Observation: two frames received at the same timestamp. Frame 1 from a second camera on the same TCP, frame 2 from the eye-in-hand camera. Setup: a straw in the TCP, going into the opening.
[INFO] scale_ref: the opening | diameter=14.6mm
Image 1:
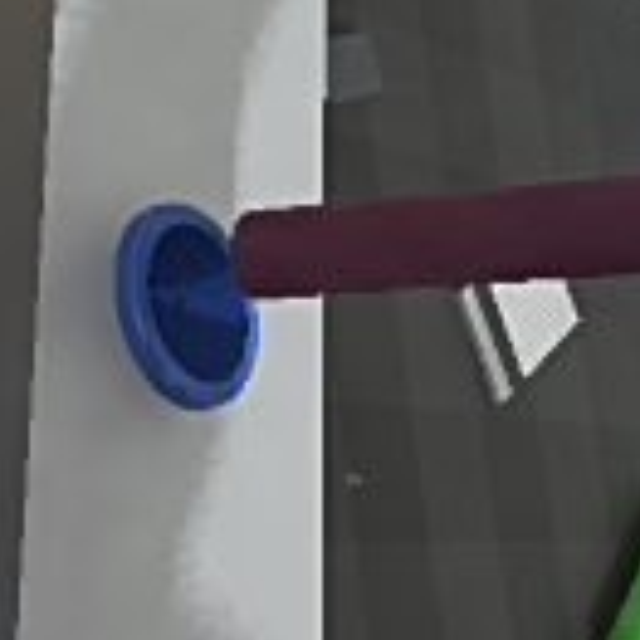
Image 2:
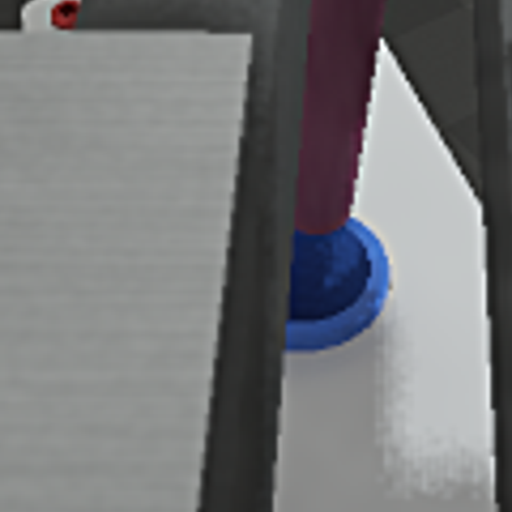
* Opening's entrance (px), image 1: [199, 303]
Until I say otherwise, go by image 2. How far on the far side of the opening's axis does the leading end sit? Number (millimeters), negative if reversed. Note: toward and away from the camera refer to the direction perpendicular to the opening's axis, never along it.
6
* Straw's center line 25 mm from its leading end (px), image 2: [337, 47]
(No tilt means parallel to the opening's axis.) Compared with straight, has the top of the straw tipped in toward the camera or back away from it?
It has tipped 8 degrees in toward the camera.
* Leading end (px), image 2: [315, 201]
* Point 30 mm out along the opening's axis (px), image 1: [495, 225]
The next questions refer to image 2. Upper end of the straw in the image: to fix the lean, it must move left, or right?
left
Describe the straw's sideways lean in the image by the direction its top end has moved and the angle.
Right, 5°
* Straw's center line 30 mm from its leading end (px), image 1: [553, 231]
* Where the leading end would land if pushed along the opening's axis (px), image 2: [314, 226]
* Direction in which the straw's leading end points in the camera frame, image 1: [-0.91, 0.07, 0.40]
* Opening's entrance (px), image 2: [302, 267]
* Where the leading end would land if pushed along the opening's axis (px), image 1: [222, 264]
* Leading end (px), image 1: [256, 255]
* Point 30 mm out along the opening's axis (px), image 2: [303, 50]
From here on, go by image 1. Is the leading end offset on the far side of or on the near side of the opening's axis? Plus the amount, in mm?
Far side, 5 mm
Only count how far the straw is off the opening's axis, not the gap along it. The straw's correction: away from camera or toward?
Toward the camera.
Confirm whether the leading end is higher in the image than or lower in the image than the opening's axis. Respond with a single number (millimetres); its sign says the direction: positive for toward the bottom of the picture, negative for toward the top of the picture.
-3
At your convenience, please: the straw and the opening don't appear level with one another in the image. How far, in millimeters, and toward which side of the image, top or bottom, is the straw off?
Toward the top, 3 mm
